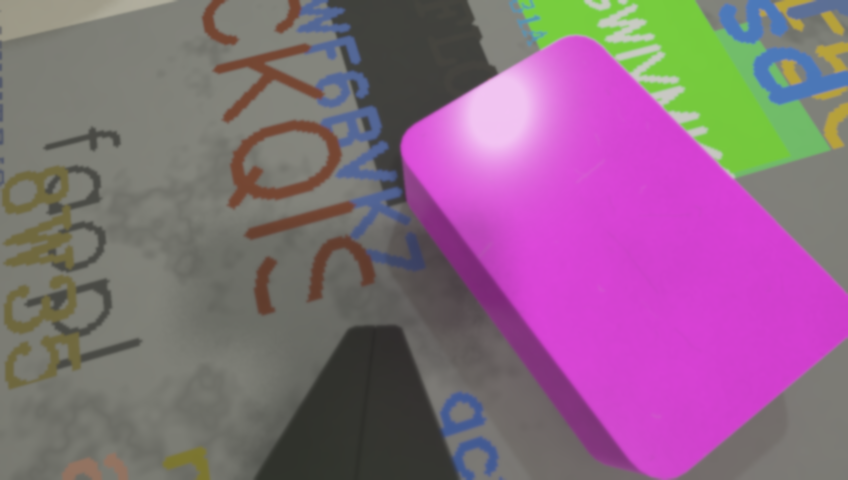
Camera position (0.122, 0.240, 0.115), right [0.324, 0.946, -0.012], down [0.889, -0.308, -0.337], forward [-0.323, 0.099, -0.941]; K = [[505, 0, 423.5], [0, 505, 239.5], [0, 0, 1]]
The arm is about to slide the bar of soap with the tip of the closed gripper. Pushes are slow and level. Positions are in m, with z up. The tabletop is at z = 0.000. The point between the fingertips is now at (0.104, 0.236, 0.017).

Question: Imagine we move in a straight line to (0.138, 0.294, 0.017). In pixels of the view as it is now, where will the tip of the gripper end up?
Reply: (740, 405)

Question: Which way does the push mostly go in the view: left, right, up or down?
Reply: right

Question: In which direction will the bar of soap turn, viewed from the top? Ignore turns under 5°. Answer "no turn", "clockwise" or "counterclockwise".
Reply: counterclockwise

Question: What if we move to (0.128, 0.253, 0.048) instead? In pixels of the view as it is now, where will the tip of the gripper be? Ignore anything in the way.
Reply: (542, 428)

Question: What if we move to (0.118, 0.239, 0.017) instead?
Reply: (415, 402)

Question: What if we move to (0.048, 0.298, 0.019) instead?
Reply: (559, 21)

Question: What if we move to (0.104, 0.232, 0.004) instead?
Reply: (366, 347)
